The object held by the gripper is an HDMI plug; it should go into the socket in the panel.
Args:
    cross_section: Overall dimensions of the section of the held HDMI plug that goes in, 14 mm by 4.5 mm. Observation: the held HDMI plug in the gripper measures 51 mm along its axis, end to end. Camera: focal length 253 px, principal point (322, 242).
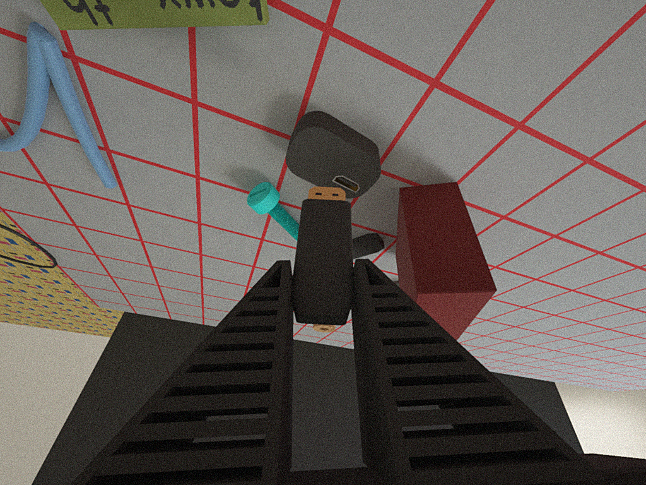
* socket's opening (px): (347, 183)
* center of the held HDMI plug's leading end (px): (326, 191)
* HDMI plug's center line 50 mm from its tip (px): (321, 317)
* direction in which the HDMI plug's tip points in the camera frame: [0.04, -0.80, 0.60]
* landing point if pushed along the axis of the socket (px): (330, 141)
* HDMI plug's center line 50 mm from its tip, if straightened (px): (317, 318)
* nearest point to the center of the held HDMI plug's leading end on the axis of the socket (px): (346, 231)
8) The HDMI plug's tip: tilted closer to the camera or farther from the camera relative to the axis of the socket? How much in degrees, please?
farther, 1.1°
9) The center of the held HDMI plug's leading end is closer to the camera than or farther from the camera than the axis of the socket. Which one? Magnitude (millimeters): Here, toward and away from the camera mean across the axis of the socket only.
closer, 24.6 mm
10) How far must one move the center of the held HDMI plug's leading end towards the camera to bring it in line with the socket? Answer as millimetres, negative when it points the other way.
-24.6
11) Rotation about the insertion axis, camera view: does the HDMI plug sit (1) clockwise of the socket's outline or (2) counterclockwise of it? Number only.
2
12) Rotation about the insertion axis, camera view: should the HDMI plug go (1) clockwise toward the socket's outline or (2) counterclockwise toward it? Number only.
1
